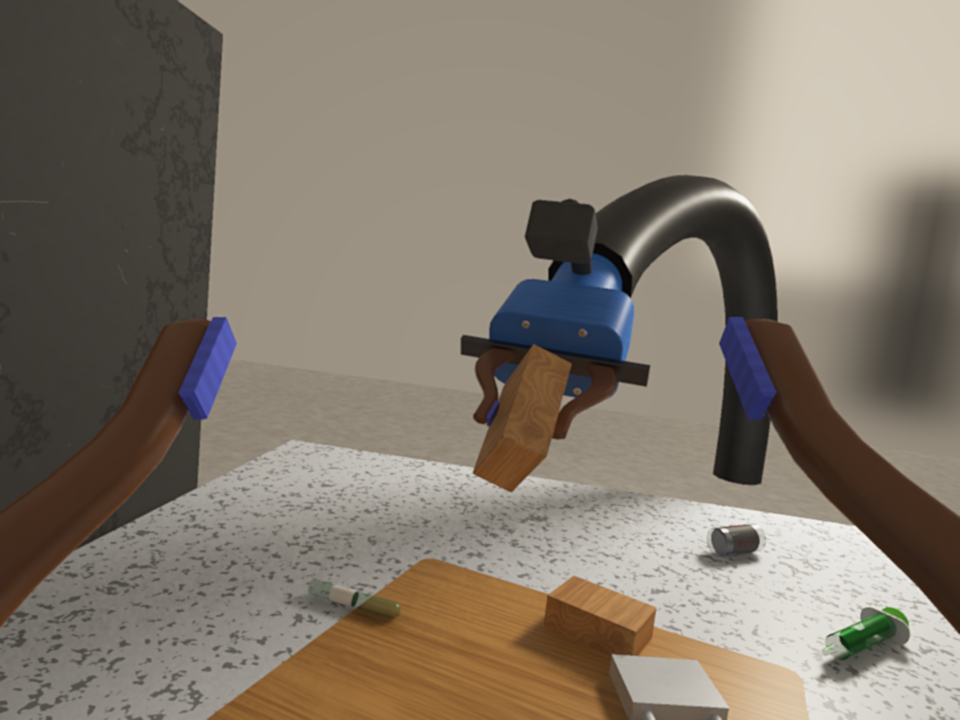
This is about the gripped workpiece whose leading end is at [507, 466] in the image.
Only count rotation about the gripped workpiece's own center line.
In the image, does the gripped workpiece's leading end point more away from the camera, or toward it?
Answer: toward
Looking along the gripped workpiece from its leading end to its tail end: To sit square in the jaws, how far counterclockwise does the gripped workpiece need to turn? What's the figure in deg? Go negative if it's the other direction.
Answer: 27
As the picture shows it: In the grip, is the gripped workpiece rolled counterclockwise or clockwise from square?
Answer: clockwise
